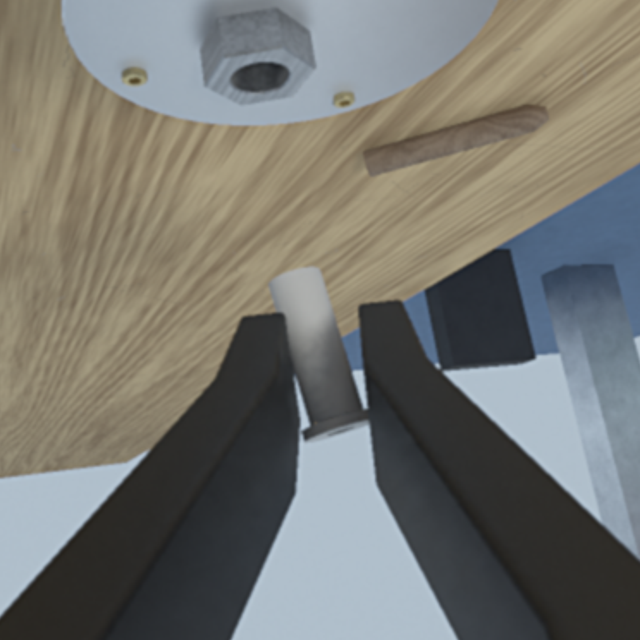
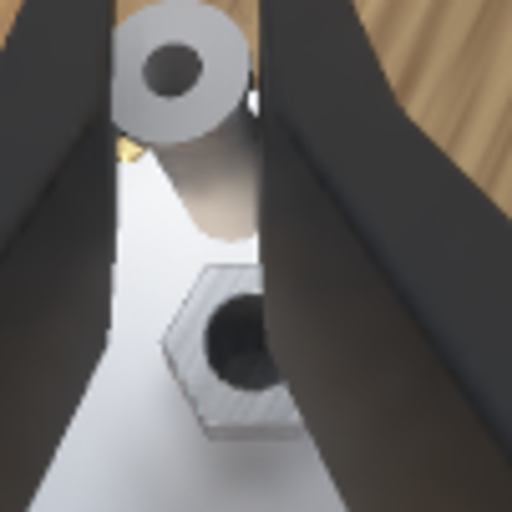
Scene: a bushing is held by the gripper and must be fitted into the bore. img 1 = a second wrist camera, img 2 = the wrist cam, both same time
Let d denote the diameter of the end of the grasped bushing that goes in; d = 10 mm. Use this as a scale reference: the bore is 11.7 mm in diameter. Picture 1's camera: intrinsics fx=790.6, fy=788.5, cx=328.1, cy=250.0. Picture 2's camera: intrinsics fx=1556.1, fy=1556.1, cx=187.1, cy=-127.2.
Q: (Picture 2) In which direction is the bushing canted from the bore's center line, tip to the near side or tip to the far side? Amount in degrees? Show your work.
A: Tip at (234, 194)
20 mm back along its center line: (194, 114)
If it were straight, that would be at (225, 112)
The difference has a component of 3.1 px to the far side
At about 10.22 px/mm, that's 3.1 / 10.22 = 0.3 mm
Its back end leans asin(0.3 / 20) = 1° that way, so its tip points to the near side
So: near side, 1°

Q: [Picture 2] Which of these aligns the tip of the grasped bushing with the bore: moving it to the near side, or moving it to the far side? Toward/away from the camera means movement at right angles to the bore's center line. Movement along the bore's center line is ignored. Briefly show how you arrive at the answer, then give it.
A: Picture 2: tip at (234, 194), bore at (252, 340)
Picture 1: tip at (294, 277), bore at (260, 78)
Let g be the gap along the axis, d the offset away from picture 2's camera, and s the offset to the right in picture 2
s ≈ -0.3 mm
In picture 2 it looks 14.3 mm out along the axis: 0.28 g + 0.96 d = 14.3
In picture 1 it looks 36.8 mm out along the axis: 0.86 g + 0.5 d + 0.08 s = 36.8
Solving: g = 41.1 mm, d = 2.9 mm
So: near side

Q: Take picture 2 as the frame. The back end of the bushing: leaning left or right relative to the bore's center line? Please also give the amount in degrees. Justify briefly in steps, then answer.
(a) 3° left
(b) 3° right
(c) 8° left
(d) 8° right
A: Tip at (234, 194)
20 mm back along its center line: (194, 114)
If it were straight, that would be at (225, 112)
The difference has a component of 31.2 px left
At about 11.06 px/mm, that's 31.2 / 11.06 = 2.8 mm
Its back end leans asin(2.8 / 20) = 8° that way, so its tip points right
So: c

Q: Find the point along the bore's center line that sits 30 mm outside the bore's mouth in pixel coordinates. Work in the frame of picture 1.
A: (281, 218)

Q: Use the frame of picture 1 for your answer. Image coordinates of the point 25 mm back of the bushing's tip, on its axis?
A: (334, 407)

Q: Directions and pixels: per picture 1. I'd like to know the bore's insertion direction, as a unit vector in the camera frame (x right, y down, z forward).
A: [-0.16, -0.94, 0.30]

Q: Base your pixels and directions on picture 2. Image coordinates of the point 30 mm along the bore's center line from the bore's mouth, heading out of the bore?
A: (244, 259)

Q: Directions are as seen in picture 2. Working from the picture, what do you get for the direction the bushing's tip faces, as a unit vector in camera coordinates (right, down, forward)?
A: [0.21, 0.53, 0.82]

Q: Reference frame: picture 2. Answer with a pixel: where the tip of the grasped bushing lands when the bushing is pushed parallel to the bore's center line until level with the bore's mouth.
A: (247, 316)

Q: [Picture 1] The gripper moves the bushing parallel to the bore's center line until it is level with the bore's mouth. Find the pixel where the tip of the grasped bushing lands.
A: (265, 85)

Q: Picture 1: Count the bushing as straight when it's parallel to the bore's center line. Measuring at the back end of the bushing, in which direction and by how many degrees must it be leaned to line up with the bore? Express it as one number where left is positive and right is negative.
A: +8°

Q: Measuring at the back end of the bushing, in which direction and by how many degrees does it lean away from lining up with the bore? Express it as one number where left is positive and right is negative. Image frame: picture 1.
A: -8°
